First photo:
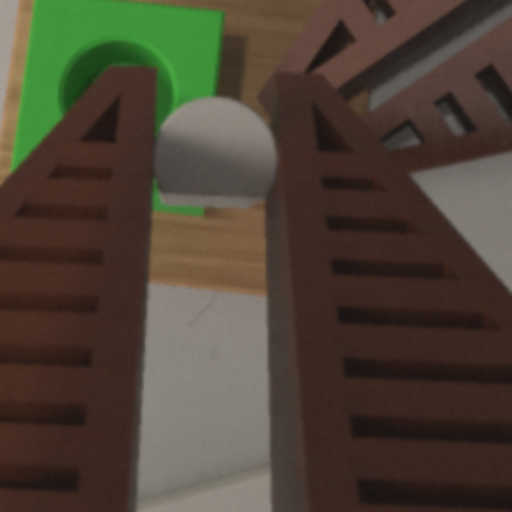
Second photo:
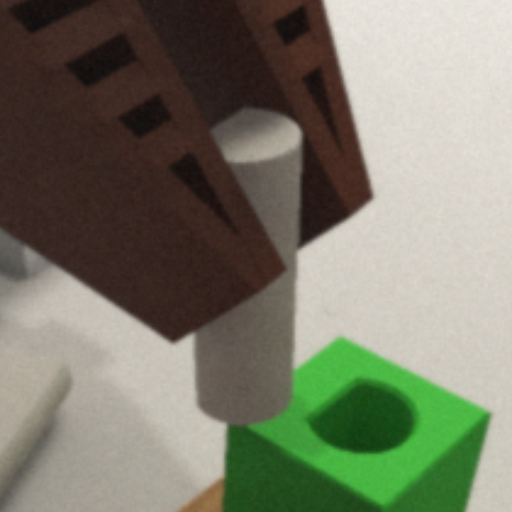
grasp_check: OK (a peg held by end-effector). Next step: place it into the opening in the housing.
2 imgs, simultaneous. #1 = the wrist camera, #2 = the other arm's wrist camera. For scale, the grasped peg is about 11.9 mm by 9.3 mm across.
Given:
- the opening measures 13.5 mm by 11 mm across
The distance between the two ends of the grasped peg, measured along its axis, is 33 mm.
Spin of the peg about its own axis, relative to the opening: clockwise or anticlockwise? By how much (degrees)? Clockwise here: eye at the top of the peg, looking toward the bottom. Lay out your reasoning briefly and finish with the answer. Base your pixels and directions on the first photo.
Across its bottom, its midline runs from (156, 175) to (257, 179)
Matched to the opening, that would run from (156, 171) to (256, 183)
So it's rolled about 4° anticlockwise
Final answer: 4° anticlockwise
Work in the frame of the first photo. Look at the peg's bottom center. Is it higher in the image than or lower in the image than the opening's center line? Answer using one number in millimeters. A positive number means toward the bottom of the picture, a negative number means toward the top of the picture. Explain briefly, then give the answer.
Bottom at (206, 177), opening at (118, 93)
Gap along the axis ≈ 5.1 mm
Pushed straight in, it lands at (206, 182)
Its miss has a component of 88.5 px toward the bottom of the picture
Scale that way ≈ 8.18 px/mm
Offset = 88.5 / 8.18 = 10.8 mm
Final answer: 10.8
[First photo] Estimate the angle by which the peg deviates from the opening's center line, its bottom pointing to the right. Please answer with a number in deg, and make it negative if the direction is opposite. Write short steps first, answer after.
Bottom at (206, 177)
30 mm back along its center line: (214, 161)
If it were straight, that would be at (208, 145)
The difference has a component of 5.7 px to the right
At about 10.44 px/mm, that's 5.7 / 10.44 = 0.5 mm
Its top leans asin(0.5 / 30) = 1° that way, so its bottom points to the left
Final answer: -1
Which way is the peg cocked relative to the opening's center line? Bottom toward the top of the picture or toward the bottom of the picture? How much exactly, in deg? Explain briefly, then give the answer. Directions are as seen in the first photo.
Bottom at (206, 177)
30 mm back along its center line: (214, 161)
If it were straight, that would be at (208, 145)
The difference has a component of 16.5 px toward the bottom of the picture
At about 10.38 px/mm, that's 16.5 / 10.38 = 1.6 mm
Its top leans asin(1.6 / 30) = 3° that way, so its bottom points toward the top of the picture
Final answer: 3° up
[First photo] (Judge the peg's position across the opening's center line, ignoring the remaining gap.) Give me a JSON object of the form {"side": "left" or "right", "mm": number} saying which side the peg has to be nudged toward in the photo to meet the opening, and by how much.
{"side": "left", "mm": 10.7}
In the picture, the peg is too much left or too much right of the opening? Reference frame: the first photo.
Too much right
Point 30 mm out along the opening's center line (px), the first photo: (101, 45)
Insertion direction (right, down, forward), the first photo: [0.02, 0.18, 0.98]
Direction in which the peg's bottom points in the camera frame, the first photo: [0.00, 0.13, 0.99]
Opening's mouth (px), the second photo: (360, 414)
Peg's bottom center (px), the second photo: (243, 394)
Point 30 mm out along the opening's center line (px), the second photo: (395, 199)
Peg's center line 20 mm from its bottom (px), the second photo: (242, 249)
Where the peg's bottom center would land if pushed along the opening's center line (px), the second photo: (241, 426)
